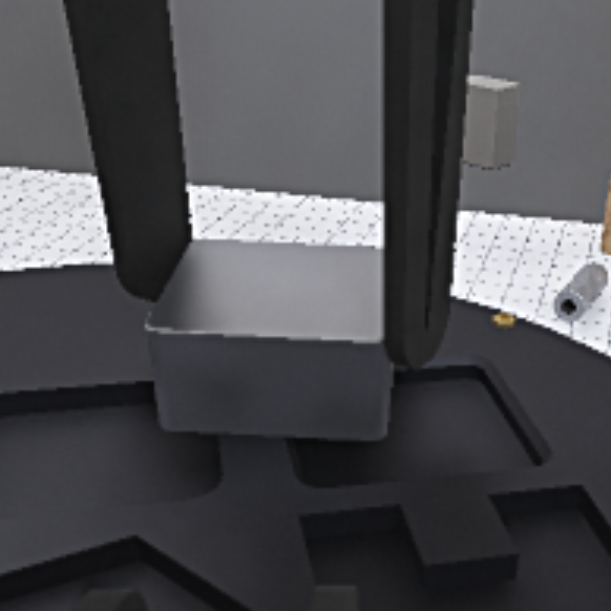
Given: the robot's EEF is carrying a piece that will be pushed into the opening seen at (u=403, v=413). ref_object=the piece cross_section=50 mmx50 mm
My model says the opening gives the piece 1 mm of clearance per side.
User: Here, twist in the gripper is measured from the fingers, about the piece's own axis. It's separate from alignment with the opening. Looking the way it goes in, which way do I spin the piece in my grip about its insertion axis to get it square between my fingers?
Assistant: Clockwise

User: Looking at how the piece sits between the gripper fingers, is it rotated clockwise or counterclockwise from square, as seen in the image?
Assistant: Counterclockwise
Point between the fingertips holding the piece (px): (281, 326)
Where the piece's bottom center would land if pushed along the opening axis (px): (286, 386)
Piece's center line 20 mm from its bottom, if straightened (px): (281, 299)

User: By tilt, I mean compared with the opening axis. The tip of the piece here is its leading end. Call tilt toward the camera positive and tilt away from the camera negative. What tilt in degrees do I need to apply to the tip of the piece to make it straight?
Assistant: +2°
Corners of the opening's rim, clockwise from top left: (276, 372), (480, 356), (549, 460), (307, 485)

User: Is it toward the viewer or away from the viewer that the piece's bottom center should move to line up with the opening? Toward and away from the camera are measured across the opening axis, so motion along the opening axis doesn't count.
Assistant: Toward

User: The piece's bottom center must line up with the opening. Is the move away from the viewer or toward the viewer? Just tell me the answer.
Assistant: Toward
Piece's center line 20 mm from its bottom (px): (282, 301)

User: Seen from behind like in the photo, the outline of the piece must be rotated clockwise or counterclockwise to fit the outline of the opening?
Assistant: counterclockwise

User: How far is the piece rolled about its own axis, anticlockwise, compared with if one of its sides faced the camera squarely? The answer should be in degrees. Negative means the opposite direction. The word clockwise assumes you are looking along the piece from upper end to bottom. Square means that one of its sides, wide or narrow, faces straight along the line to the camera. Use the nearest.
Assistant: -9
